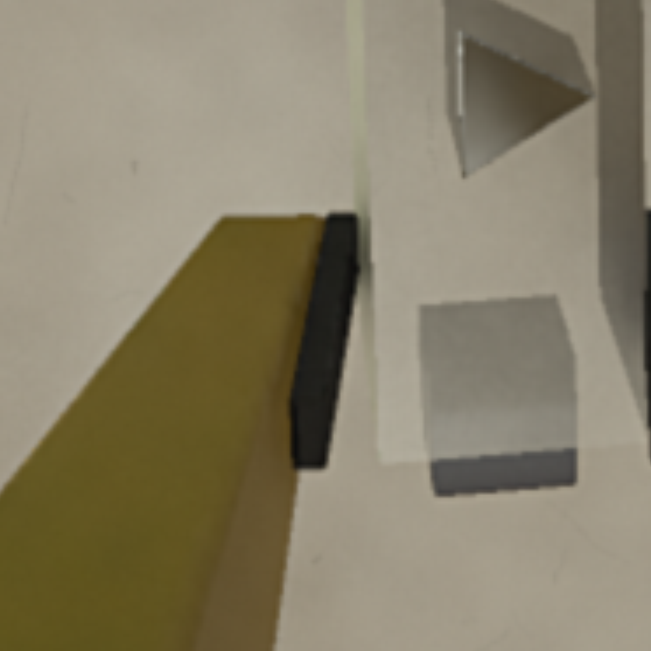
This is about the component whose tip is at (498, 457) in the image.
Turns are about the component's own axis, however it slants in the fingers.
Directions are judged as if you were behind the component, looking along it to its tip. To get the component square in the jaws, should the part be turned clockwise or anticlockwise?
clockwise

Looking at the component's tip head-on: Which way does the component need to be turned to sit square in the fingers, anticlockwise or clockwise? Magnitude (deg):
anticlockwise, 8°

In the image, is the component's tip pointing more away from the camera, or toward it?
away
